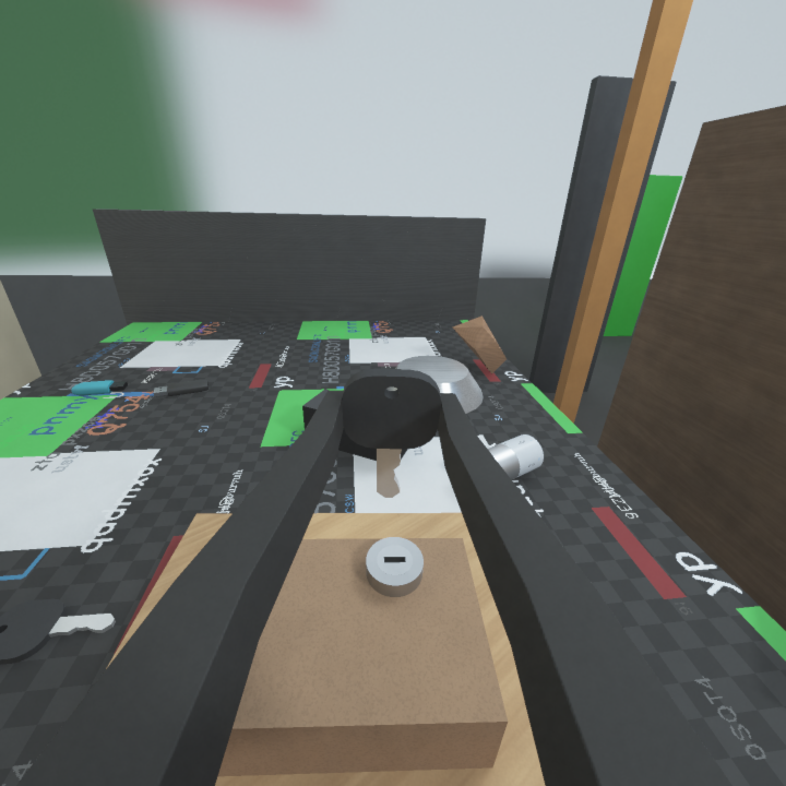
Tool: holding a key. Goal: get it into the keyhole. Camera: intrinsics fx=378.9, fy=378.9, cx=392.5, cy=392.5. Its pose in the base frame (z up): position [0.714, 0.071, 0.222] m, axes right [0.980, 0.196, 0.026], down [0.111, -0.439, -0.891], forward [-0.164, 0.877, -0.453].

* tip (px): (388, 494)
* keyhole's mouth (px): (394, 559)
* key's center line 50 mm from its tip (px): (392, 376)
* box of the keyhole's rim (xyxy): [383, 556, 405, 562]
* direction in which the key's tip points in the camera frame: [-0.03, 0.78, 0.62]
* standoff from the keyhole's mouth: 36 mm
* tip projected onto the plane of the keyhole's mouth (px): (386, 567)
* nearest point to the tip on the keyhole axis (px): (397, 488)

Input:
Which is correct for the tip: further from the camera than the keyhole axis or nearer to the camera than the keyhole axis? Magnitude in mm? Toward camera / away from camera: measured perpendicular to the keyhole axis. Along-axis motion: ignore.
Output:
nearer, 4 mm

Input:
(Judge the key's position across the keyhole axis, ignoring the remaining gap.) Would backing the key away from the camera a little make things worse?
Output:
No

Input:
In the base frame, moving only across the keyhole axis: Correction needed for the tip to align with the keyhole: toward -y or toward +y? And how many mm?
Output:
+y, 4 mm

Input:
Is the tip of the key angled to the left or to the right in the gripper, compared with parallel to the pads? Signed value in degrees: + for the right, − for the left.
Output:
0

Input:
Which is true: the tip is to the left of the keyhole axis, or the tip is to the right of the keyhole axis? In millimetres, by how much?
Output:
left, 3 mm

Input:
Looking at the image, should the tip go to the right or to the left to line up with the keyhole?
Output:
right

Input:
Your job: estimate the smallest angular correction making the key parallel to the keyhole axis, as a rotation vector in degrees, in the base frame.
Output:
[-12, -2, 0]

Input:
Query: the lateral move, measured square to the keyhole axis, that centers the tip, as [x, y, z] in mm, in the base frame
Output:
[2.4, 4.0, 0.0]

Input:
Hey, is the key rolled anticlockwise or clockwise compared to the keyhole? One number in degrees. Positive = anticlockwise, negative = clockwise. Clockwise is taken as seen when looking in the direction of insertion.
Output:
-2

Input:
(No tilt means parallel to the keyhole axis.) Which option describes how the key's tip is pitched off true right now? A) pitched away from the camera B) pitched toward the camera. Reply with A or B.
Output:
A
